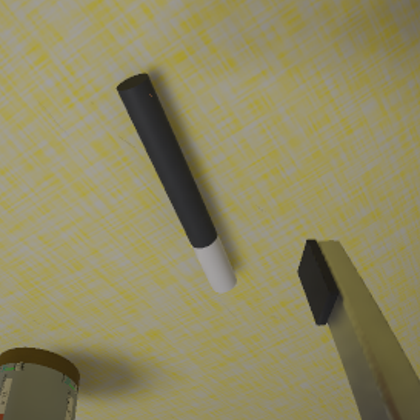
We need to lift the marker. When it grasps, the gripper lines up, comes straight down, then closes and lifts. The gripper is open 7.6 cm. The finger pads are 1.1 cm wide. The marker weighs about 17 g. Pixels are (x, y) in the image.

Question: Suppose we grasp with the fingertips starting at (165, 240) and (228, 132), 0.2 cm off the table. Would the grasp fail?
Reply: No.
